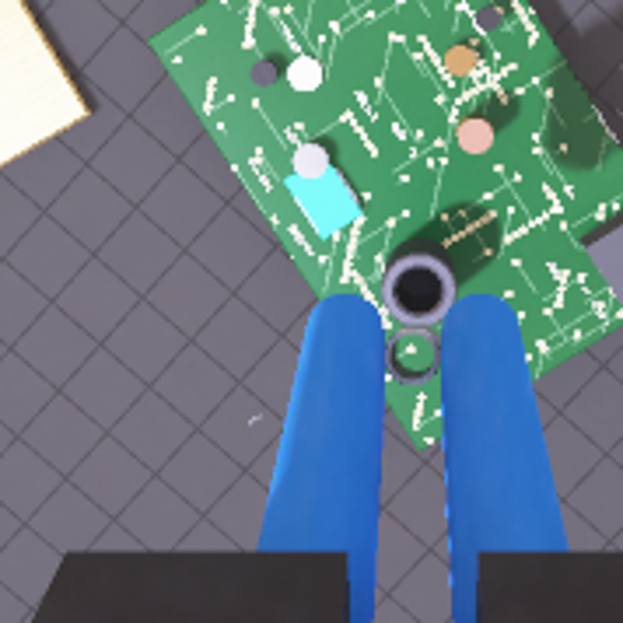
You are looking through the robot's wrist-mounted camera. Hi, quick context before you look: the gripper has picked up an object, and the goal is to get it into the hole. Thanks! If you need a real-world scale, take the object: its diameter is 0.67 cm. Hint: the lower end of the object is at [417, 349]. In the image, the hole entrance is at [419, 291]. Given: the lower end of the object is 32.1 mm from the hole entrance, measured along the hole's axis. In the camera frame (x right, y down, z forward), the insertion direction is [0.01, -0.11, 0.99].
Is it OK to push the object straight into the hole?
No. Tilt the object's back end 11° toward the bottom of the picture, pivoting on its tip. Shift the object 1 mm toward the top of the picture. Then guide it straight in.
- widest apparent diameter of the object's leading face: 54 px
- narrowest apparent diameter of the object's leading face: 53 px
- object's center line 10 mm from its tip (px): [413, 354]
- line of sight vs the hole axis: 12°
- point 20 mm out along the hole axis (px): [417, 322]
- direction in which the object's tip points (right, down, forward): [0.04, 0.09, 1.00]
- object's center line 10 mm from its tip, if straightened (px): [416, 370]
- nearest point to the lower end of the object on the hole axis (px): [416, 345]
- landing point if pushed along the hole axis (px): [419, 295]
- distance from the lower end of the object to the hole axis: 1 mm
